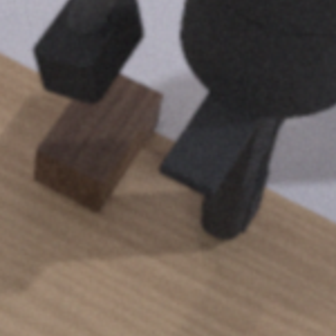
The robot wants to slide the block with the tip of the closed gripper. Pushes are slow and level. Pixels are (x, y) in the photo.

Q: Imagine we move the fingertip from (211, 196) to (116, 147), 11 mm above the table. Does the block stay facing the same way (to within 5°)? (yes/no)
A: yes
